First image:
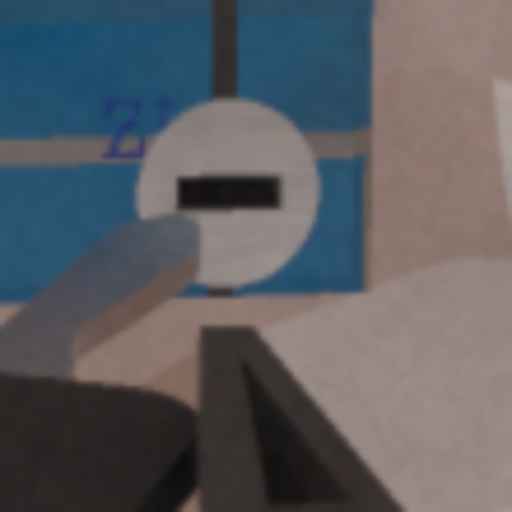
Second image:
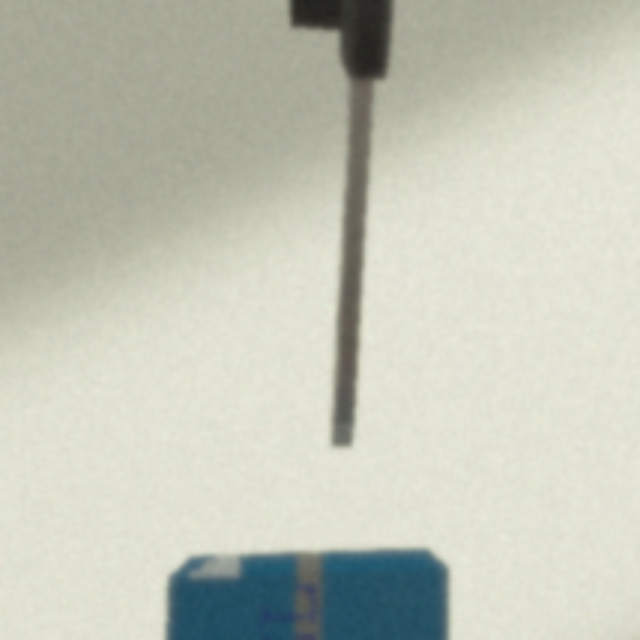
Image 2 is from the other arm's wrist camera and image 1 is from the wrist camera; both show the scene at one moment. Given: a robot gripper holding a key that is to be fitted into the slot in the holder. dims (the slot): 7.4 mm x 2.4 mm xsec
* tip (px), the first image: [181, 229]
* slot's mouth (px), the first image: [228, 192]
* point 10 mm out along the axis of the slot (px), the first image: [241, 231]
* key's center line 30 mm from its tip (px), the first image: [16, 382]
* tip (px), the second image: [341, 444]
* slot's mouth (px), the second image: [337, 550]
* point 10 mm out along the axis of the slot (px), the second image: [338, 433]
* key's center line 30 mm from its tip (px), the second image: [359, 101]
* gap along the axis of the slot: 8.8 mm
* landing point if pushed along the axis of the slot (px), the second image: [339, 550]
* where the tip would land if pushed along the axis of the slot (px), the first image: [173, 194]
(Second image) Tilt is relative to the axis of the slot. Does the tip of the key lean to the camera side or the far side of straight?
It leans to the far side, by 21.5°.
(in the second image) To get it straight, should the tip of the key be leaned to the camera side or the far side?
Lean it 21.5° to the camera side.
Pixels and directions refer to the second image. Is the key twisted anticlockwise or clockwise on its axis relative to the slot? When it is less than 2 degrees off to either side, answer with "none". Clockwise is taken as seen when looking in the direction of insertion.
none
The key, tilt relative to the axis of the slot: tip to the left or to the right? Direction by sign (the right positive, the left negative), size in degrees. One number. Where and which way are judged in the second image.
-2.1
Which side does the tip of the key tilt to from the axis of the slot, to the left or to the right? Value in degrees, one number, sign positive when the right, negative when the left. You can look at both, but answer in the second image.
-2.1
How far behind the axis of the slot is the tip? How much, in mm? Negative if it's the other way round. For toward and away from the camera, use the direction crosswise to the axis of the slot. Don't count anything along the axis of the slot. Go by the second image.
-3.8
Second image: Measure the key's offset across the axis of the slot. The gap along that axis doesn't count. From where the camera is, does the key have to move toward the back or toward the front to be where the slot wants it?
back
